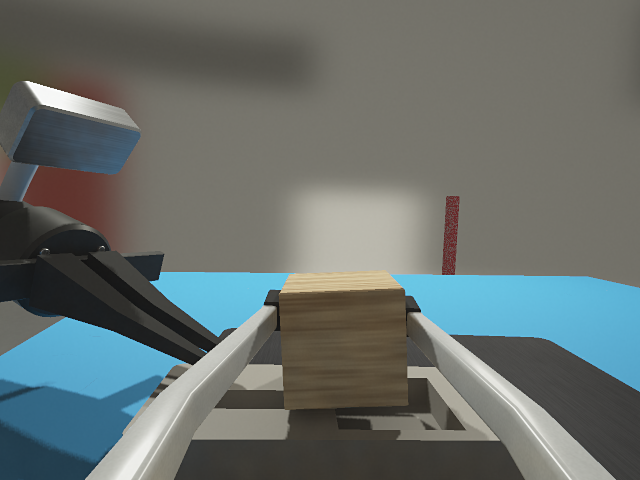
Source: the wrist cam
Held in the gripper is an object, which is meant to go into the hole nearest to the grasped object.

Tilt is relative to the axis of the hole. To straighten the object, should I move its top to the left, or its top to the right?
Top to the right
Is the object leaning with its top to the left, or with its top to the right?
Top to the left
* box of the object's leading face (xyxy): [286, 361, 406, 410]
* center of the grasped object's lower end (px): (343, 383)
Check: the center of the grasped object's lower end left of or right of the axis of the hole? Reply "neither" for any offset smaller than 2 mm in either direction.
left
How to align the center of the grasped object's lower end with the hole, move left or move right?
right
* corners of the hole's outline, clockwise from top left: (328, 376), (427, 378), (466, 430), (338, 429)
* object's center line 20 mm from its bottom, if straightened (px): (345, 340)
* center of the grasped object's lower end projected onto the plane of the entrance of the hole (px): (342, 393)
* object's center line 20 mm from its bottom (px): (341, 340)
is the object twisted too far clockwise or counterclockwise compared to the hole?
clockwise
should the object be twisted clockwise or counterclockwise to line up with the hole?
counterclockwise
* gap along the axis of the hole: 5 mm
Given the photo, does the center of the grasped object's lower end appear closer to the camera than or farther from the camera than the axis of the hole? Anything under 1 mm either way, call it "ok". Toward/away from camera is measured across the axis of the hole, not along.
farther
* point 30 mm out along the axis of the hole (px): (392, 335)
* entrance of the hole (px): (389, 400)
